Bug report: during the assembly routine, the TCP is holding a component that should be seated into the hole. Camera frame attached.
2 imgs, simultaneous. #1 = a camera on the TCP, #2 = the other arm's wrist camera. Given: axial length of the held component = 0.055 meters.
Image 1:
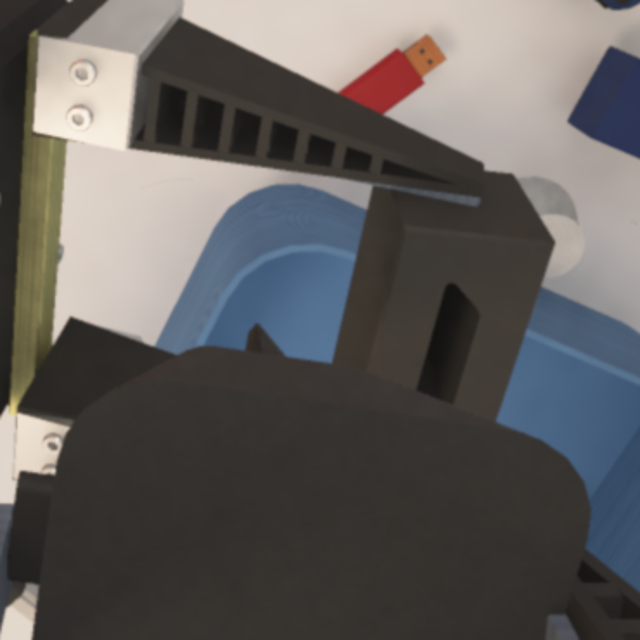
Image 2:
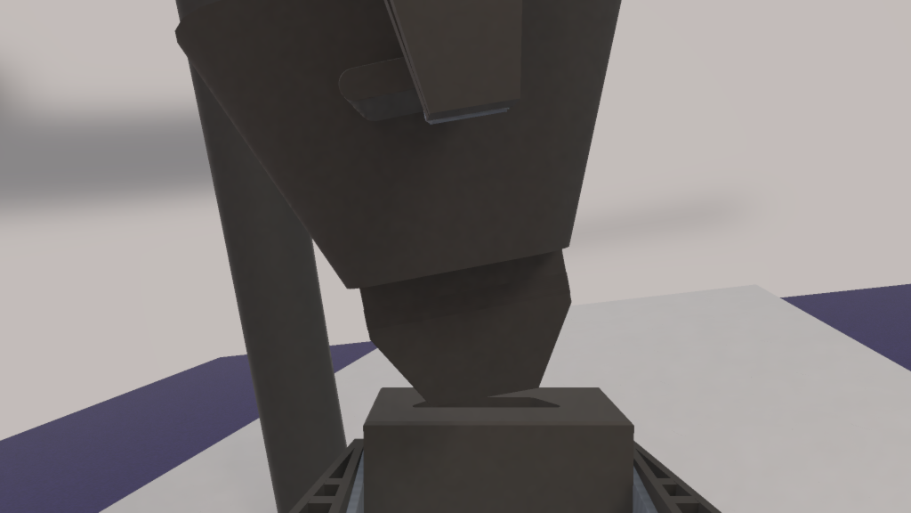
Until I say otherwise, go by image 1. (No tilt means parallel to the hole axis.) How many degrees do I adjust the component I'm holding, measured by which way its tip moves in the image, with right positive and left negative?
3.9°

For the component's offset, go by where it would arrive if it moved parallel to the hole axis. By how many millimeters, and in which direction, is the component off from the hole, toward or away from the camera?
14.0 mm toward the camera

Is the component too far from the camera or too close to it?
Too close to the camera, by 14.0 mm.

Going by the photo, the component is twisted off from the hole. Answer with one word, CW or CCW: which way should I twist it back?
CCW

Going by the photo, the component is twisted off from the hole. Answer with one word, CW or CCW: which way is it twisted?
CW

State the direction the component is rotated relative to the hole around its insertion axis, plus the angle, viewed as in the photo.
clockwise, 2.3°

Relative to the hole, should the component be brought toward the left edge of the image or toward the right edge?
It should be brought toward the right edge.

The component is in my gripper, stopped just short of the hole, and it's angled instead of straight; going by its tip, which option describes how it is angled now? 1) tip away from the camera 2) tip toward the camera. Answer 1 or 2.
1

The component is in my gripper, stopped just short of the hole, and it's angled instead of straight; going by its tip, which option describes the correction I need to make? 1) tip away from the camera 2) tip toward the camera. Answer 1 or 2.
2

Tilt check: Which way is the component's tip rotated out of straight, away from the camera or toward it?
The tip is rotated 10.2° away from the camera.
